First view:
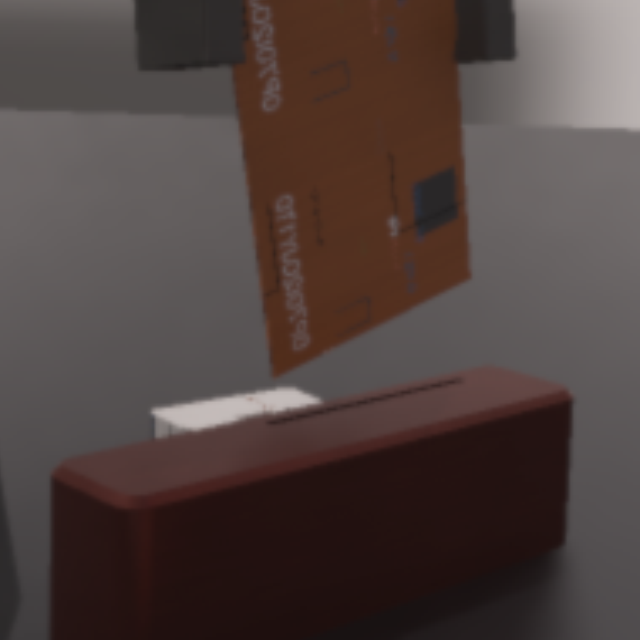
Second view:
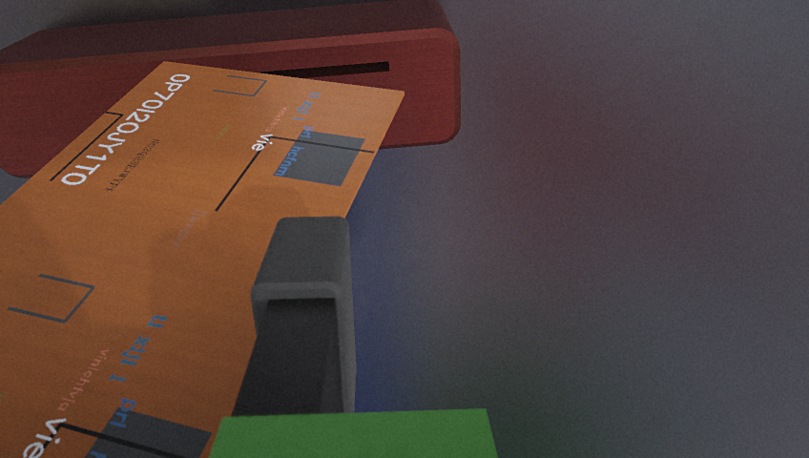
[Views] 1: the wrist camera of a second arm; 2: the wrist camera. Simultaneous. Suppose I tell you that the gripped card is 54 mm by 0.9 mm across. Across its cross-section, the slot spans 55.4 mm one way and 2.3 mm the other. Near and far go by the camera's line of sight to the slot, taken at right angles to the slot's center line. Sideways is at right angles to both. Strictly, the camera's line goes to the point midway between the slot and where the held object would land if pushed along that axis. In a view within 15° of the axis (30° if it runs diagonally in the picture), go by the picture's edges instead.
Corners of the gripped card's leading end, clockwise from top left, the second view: (170,61), (397,89), (397,93), (171,65)
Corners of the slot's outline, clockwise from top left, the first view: (263,422), (458,378), (465,380), (271,425)
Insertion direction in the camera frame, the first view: [-0.04, 0.99, 0.13]
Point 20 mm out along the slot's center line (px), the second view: (256,107)
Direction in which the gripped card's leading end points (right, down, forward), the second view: [0.26, -0.69, 0.67]

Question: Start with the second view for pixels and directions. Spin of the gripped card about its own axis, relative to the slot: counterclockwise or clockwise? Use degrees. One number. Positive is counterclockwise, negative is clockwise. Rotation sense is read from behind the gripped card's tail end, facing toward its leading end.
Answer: -4

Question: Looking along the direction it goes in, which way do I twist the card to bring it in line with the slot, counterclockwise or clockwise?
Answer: Twist it 4° counterclockwise.

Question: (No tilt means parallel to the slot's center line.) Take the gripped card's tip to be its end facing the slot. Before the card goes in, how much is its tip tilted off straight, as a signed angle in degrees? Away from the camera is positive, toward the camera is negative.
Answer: -19°

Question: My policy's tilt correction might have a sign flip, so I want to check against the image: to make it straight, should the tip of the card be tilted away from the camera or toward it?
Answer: The tip should be tilted away from the camera.
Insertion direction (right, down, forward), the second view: [-0.04, -0.56, 0.83]
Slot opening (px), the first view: (370,400)
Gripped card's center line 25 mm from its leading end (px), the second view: (221,148)
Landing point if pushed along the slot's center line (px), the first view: (373,392)

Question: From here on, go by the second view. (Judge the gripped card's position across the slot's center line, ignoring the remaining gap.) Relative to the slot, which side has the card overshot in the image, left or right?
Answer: Right

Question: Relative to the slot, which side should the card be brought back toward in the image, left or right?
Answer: Left
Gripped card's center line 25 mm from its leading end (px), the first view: (366,226)
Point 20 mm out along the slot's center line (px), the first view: (373,308)
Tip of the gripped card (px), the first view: (376,326)
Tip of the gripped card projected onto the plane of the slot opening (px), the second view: (288,56)

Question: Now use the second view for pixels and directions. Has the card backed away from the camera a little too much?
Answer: No

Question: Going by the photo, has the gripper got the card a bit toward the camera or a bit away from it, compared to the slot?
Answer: A bit toward the camera, 6.2 mm.
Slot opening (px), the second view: (271,76)
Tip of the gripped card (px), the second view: (279,76)

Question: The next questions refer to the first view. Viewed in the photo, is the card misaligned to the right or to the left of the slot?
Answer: Right

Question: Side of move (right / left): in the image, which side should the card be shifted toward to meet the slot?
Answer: Left
